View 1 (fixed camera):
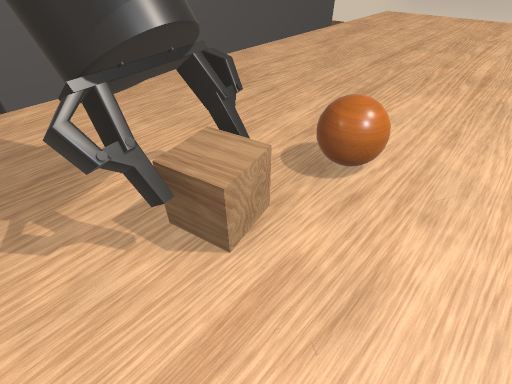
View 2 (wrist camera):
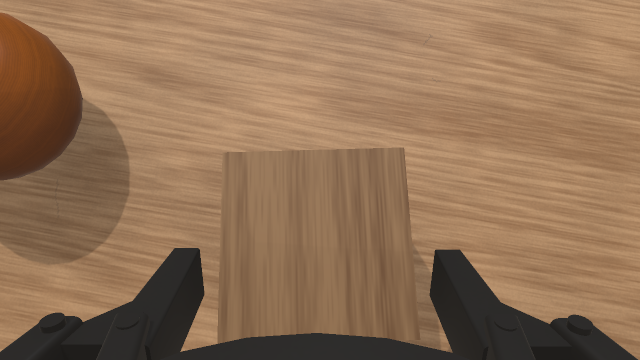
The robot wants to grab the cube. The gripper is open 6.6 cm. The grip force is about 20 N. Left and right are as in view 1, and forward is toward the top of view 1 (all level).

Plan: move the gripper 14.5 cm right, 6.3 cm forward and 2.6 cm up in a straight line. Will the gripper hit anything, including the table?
Yes.
